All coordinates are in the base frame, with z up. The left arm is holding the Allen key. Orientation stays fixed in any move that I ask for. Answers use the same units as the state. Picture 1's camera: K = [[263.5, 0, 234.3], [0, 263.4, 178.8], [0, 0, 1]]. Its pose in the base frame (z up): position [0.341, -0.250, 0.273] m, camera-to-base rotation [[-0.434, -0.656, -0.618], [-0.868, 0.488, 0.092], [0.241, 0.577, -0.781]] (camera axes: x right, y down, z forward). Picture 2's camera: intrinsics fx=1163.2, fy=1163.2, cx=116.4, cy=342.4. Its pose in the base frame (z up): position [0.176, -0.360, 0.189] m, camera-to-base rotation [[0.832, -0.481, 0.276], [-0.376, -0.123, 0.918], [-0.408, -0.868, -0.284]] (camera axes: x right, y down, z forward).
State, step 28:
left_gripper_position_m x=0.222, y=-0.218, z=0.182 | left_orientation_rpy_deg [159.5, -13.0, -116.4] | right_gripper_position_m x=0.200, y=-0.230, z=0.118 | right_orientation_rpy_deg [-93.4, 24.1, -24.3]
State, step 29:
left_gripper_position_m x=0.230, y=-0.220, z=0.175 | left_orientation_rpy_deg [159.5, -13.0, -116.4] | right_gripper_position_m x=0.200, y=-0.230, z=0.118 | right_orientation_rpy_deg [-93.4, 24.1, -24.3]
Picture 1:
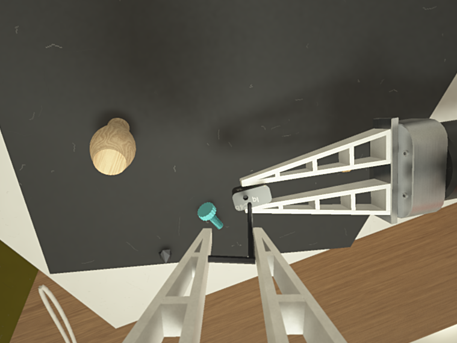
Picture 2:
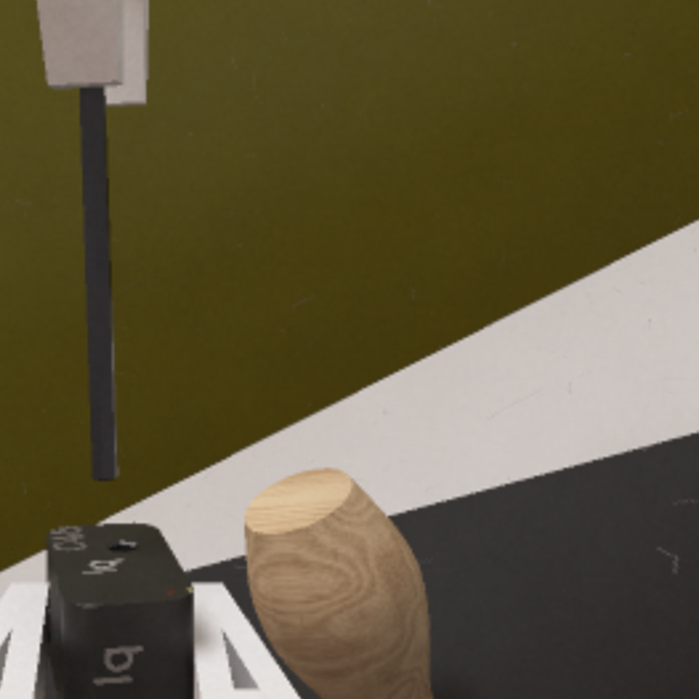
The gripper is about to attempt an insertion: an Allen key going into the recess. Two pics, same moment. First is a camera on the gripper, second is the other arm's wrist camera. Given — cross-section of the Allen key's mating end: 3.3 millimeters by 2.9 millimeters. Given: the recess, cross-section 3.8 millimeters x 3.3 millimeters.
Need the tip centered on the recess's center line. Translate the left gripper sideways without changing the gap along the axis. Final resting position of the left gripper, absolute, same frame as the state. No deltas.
x=0.232, y=-0.219, z=0.174
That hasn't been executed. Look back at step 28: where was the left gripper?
x=0.222, y=-0.218, z=0.182
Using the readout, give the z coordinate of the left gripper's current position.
0.175
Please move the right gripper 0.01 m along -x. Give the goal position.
x=0.190, y=-0.230, z=0.118
